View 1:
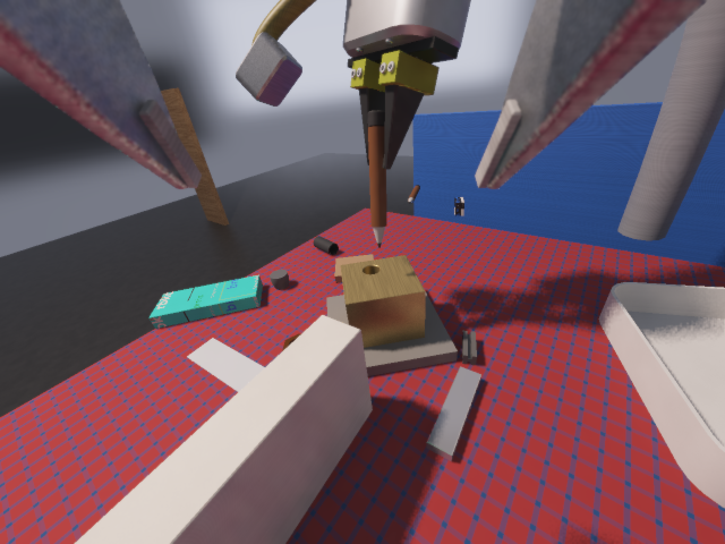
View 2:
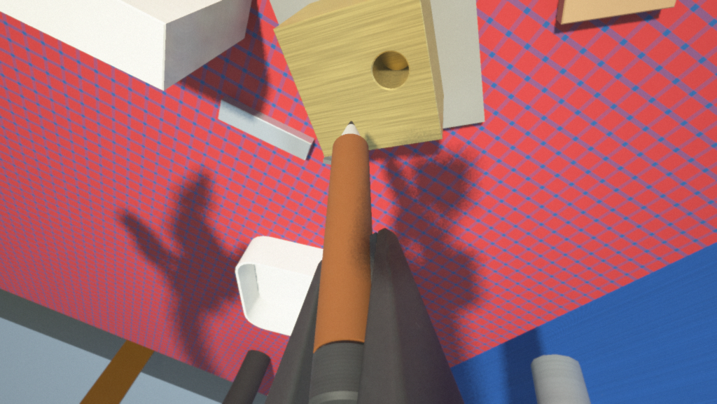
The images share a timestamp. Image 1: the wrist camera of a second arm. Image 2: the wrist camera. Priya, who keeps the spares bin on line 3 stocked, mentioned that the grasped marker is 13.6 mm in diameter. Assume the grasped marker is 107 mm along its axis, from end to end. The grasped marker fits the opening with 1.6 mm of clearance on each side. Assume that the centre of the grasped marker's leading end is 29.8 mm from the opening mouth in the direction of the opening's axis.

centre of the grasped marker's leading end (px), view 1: (379, 248)
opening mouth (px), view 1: (371, 269)
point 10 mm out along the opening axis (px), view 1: (370, 260)
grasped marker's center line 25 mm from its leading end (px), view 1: (378, 219)
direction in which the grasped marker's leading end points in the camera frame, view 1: [0.04, 0.93, 0.36]
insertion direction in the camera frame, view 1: [0.10, 0.84, 0.53]
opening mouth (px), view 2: (390, 71)
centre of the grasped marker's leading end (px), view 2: (351, 122)
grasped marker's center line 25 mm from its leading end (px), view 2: (350, 157)
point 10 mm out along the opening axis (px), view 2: (387, 79)
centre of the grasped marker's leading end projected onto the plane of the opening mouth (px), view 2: (364, 93)
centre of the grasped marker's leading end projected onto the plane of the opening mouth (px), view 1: (381, 276)

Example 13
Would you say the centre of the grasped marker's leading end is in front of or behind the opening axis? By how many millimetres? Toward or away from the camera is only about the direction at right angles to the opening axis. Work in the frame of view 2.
behind, 14.7 mm

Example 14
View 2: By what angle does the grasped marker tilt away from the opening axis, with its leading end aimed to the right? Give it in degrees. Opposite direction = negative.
-11
